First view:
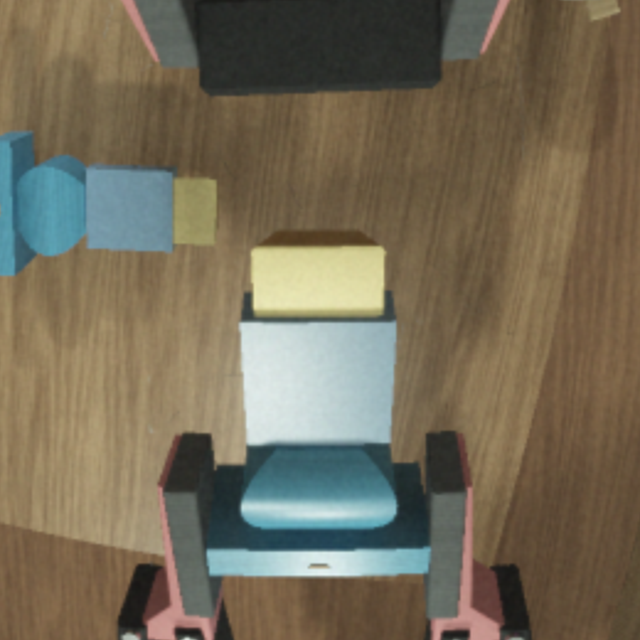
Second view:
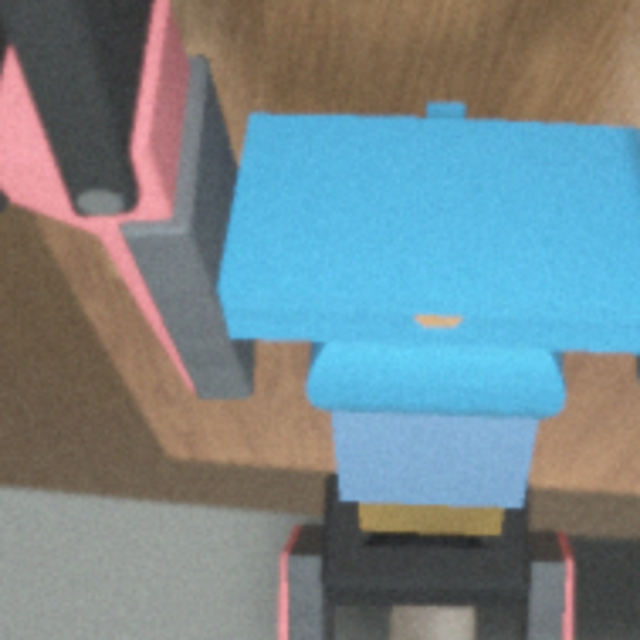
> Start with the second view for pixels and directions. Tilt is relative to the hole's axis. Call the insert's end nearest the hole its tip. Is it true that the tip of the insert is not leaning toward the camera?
No
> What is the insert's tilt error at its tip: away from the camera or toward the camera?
The tip is off by 8° toward the camera.
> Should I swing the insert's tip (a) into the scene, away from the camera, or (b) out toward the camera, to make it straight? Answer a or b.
a
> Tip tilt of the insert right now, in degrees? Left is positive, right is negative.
+3°
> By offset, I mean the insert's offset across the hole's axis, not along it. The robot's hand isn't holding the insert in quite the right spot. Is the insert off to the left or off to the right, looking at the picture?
It's off to the right.
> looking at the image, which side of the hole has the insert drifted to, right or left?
right
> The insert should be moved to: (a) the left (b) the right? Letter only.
a
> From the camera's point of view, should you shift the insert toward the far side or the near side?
The far side
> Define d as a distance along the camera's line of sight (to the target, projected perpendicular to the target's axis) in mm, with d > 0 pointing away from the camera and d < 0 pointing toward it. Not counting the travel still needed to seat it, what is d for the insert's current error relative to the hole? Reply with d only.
-7.1
